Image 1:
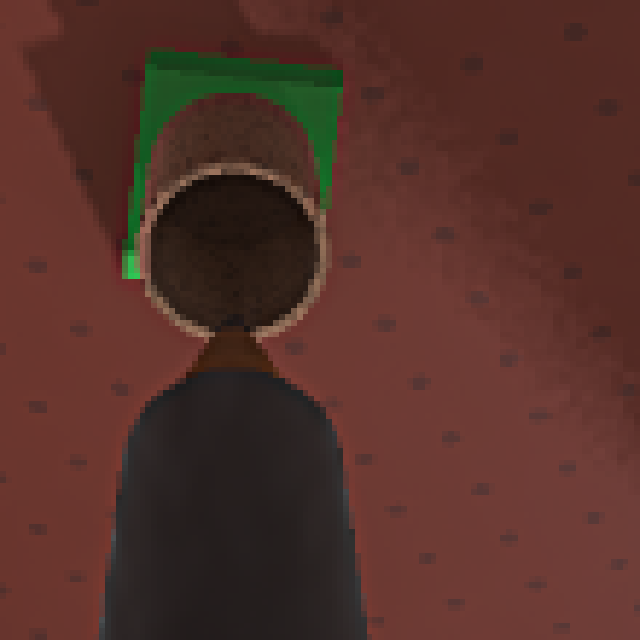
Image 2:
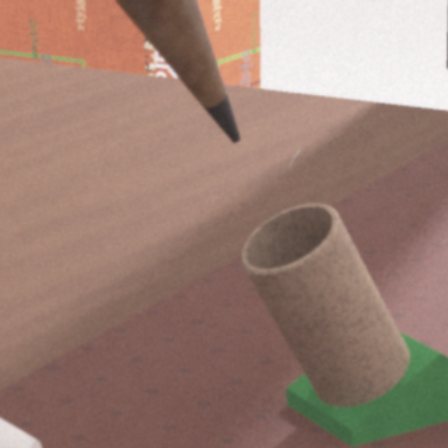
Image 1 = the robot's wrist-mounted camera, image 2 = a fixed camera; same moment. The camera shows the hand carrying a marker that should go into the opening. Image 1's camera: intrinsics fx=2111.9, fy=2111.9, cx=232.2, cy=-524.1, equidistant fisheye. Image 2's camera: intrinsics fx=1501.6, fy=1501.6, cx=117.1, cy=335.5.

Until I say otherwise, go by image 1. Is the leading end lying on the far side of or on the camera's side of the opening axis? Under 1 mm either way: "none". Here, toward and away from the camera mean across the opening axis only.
none

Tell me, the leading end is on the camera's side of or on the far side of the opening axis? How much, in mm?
Far side, 0.2 mm

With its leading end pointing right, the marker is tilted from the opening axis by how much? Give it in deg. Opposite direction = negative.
0
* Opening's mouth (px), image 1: [233, 253]
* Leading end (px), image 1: [233, 322]
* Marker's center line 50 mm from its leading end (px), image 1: [233, 519]
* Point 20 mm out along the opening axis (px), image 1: [233, 307]
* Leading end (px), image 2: [236, 140]
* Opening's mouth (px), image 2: [288, 237]
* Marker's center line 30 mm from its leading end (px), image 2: [165, 9]
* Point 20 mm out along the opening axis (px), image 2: [245, 158]
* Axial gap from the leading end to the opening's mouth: 24.3 mm
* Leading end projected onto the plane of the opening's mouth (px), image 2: [289, 236]
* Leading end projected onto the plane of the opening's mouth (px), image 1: [233, 255]
